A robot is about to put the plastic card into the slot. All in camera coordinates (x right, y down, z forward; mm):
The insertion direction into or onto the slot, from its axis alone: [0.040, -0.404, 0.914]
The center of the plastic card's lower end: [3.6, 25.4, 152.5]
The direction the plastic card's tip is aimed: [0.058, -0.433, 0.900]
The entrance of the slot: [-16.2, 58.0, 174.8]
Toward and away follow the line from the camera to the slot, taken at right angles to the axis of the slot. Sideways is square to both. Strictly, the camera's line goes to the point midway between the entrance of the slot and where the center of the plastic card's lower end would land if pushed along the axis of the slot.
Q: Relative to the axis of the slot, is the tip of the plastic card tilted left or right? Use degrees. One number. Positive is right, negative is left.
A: 1

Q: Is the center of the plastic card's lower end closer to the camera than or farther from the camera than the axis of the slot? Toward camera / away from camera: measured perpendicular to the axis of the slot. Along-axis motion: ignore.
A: closer

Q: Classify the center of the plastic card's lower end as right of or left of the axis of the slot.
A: right

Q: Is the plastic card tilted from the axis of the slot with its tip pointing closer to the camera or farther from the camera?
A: closer
